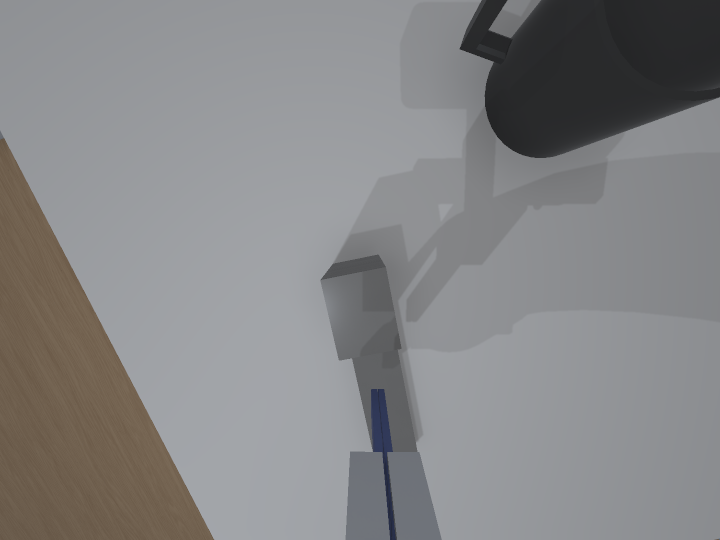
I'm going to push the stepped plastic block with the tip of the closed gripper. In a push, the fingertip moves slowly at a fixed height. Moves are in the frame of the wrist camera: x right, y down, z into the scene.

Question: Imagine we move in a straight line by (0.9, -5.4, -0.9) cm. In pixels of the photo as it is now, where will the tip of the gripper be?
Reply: (393, 318)

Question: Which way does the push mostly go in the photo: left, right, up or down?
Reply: up

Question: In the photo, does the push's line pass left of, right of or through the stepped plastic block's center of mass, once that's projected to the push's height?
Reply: Right of it

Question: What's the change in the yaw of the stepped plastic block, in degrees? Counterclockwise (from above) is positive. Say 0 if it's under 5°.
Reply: 6

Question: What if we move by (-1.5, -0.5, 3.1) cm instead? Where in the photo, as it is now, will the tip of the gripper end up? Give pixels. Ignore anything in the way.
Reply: (354, 374)

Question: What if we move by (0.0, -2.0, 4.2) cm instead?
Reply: (374, 350)

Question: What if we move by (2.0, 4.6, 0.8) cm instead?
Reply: (406, 464)

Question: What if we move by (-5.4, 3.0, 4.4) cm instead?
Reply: (305, 412)

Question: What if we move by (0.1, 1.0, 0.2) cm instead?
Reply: (379, 413)

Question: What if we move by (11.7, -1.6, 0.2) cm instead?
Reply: (558, 374)
